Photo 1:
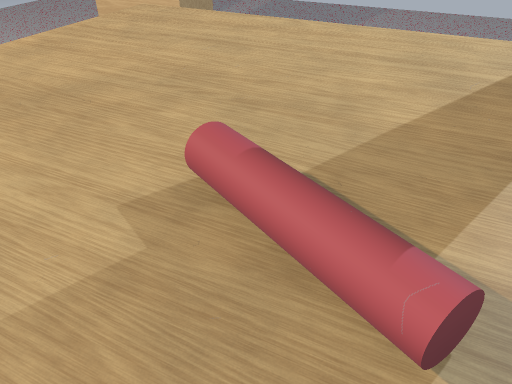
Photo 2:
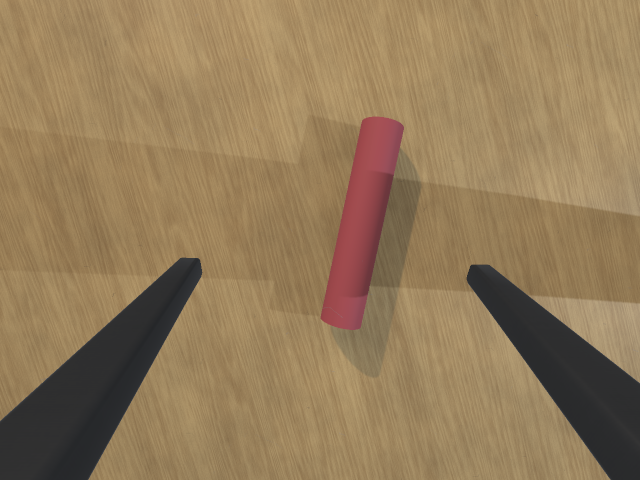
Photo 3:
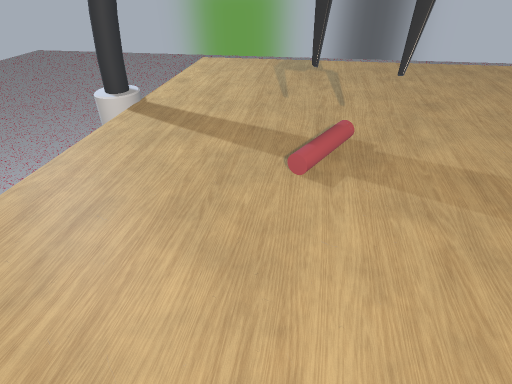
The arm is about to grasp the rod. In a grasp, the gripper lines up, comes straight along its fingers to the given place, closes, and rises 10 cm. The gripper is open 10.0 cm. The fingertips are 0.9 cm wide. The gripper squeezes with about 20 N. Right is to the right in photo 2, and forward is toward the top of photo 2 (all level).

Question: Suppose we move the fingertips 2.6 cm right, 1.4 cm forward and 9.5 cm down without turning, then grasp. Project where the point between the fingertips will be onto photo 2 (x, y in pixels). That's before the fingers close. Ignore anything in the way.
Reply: (362, 228)

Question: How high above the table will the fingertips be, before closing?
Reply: 1.9 cm

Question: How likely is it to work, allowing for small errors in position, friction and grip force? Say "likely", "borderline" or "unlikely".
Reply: likely

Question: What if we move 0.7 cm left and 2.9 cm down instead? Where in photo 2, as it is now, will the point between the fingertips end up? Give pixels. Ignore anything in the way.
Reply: (317, 260)

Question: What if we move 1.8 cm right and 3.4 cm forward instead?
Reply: (385, 178)
